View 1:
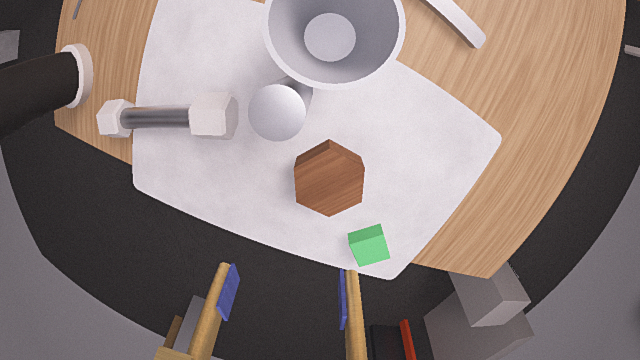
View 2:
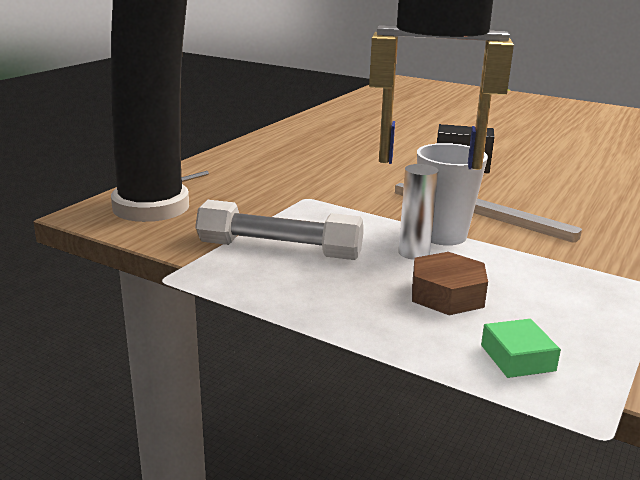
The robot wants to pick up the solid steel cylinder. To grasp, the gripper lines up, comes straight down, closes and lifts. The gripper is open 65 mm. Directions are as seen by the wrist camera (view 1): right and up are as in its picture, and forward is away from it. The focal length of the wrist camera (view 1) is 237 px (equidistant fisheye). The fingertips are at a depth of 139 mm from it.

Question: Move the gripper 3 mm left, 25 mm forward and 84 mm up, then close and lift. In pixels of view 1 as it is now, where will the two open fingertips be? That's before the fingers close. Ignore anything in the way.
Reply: [242, 145] and [332, 145]

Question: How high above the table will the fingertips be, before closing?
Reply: 67 mm

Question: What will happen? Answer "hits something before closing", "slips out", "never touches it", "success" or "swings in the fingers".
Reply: never touches it

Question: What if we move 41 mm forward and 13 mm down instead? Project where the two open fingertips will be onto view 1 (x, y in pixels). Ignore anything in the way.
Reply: [255, 267] and [334, 271]

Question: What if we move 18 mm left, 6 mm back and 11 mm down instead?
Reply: [211, 287] and [309, 297]

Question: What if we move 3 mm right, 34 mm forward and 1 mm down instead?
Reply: [254, 256] and [338, 260]

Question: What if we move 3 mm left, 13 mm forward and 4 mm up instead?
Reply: [239, 258] and [333, 263]

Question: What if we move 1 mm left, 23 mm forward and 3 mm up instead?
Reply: [245, 256] and [334, 260]

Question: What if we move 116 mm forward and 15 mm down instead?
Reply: [272, 246] and [330, 248]

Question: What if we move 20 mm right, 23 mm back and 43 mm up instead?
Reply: [253, 211] and [382, 214]

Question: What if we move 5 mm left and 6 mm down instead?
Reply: [231, 278] and [330, 285]
